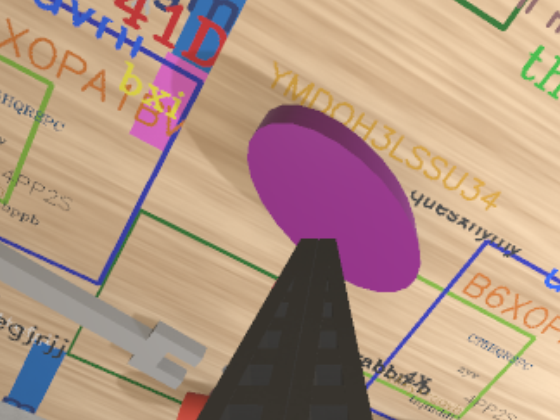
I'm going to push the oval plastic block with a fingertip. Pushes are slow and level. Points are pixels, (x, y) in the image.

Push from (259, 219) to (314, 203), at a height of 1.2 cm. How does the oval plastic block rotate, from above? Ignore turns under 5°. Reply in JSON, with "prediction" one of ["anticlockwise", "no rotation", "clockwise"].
{"prediction": "no rotation"}

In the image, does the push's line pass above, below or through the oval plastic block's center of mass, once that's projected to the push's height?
Through it

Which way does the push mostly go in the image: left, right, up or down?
right
